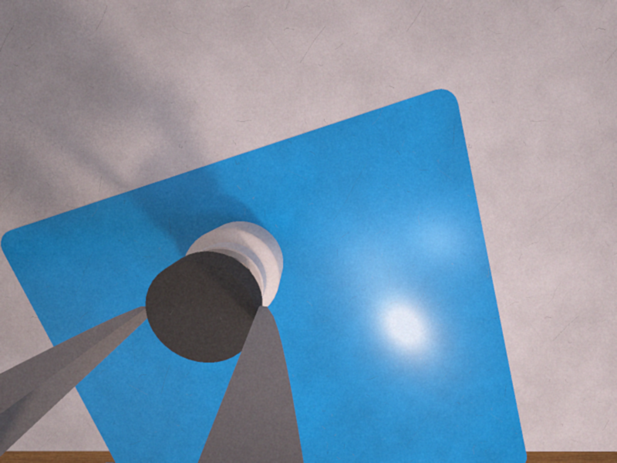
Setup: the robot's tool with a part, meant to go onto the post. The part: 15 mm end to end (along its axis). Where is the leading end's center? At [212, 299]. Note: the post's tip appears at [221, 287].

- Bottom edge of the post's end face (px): [223, 324]
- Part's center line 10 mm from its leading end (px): [204, 308]
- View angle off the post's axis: 28 degrees
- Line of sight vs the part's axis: 36 degrees
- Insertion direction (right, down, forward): [0.00, -0.18, 0.98]
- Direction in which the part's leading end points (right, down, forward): [0.07, -0.24, 0.97]
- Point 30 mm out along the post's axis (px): [203, 310]
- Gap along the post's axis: 17.2 mm
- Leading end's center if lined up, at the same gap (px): [212, 299]
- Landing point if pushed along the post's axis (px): [221, 287]
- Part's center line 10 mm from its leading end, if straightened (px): [206, 307]
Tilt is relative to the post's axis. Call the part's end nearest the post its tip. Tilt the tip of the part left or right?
Left
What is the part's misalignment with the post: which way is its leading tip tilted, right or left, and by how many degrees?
Right, 4 degrees
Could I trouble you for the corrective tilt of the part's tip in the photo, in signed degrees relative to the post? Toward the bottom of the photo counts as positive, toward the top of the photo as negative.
+4°
